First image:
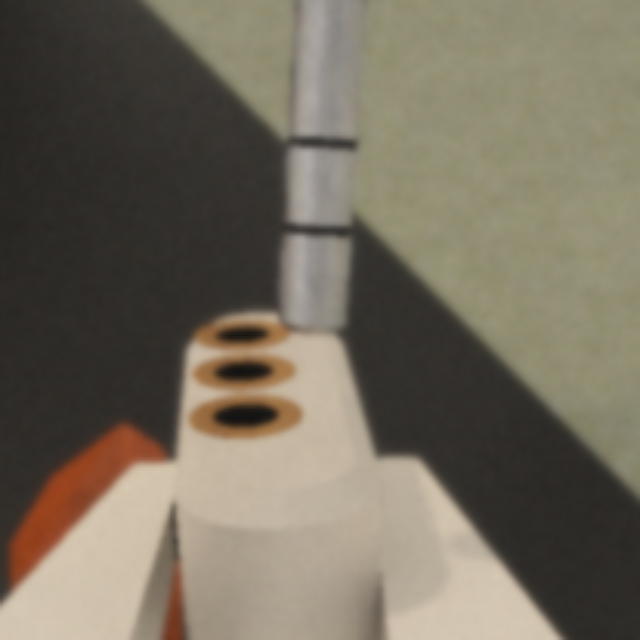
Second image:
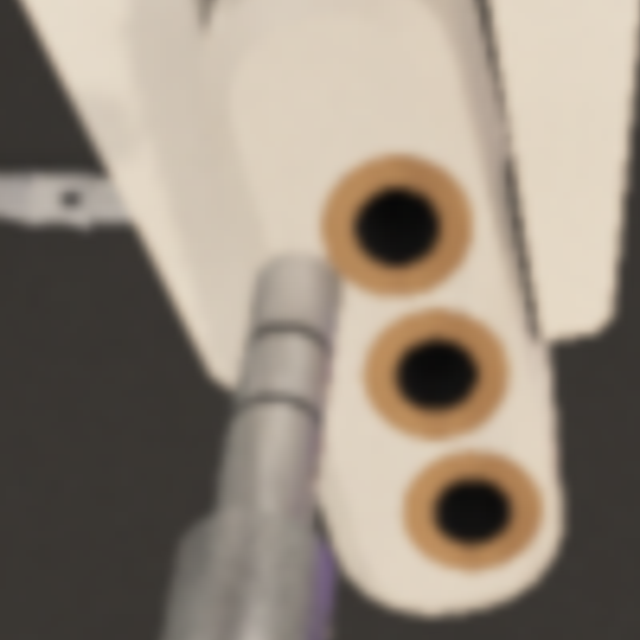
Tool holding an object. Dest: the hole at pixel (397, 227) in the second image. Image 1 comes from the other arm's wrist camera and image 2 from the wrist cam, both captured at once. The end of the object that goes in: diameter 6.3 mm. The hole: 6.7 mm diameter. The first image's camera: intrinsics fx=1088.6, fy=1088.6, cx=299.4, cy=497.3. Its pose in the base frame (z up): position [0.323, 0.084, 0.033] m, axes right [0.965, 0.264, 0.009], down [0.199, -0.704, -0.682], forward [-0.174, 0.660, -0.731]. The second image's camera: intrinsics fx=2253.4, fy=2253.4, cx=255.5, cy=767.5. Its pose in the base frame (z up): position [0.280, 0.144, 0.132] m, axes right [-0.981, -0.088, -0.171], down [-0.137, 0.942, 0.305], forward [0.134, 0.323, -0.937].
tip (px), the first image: (311, 332)
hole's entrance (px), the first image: (245, 415)
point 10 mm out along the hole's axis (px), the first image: (240, 318)
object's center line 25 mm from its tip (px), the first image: (328, 48)
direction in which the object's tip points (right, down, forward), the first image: [-0.06, 0.96, 0.28]
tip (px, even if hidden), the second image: (300, 280)
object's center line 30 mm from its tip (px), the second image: (256, 568)
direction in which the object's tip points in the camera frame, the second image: [0.11, -0.75, 0.65]
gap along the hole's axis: 8.9 mm
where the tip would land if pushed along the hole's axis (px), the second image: (305, 228)
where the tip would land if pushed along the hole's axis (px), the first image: (313, 418)
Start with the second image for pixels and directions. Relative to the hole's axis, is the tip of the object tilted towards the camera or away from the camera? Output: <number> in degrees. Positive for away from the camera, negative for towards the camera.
-11
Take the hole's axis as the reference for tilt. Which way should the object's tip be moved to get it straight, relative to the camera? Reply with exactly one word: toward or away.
away
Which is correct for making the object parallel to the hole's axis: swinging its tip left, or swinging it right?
left
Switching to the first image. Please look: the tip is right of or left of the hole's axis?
right
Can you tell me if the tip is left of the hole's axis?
no
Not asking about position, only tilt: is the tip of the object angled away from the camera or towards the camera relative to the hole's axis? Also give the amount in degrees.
towards, 10°
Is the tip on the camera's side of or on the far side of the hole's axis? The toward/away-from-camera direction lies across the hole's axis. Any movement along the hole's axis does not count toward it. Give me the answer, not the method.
camera's side
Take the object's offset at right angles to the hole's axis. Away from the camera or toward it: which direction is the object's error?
Toward the camera.
